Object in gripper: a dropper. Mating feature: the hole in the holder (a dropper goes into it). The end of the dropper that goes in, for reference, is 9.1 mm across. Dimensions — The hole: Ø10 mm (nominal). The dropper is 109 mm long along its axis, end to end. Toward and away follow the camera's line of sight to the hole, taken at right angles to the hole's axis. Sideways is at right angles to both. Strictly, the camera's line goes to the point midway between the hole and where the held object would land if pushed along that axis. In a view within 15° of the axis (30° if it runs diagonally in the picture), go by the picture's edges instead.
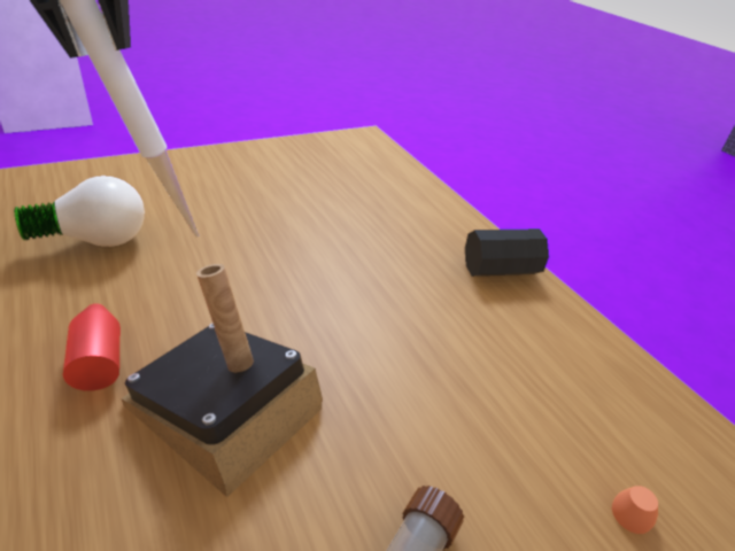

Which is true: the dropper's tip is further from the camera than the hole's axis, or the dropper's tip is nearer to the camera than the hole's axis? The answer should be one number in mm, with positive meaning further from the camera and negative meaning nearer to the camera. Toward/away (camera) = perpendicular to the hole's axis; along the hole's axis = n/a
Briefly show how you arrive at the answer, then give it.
Tip at (197, 236), hole at (210, 270)
Gap along the axis ≈ 18.3 mm
Pushed straight in, it lands at (208, 269)
Its miss has a component of 1.1 px further from the camera
Scale that way ≈ 0.78 px/mm
Offset = 1.1 / 0.78 = 1.4 mm
=> 1.4
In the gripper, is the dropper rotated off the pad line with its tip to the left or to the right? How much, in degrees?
6° right
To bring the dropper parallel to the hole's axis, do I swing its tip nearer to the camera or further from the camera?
Nearer
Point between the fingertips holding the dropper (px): (101, 52)
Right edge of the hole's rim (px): (220, 267)
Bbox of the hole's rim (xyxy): [200, 265, 220, 275]
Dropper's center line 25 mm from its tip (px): (174, 191)
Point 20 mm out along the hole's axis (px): (198, 233)
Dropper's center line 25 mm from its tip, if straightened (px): (181, 186)
